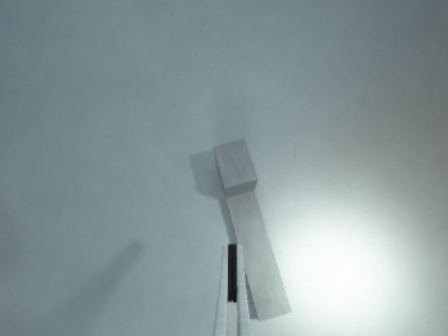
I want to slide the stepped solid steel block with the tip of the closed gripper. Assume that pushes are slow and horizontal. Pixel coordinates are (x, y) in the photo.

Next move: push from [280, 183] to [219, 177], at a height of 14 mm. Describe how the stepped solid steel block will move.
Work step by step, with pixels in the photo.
In the photo, it goes mostly left.
The center of mass is at [244, 206].
The push's line passes above the center of mass.
Pushing left, above the center of mass, turns it counterclockwise.
Answer: It slides, and turns counterclockwise by about 25° (seen from above).
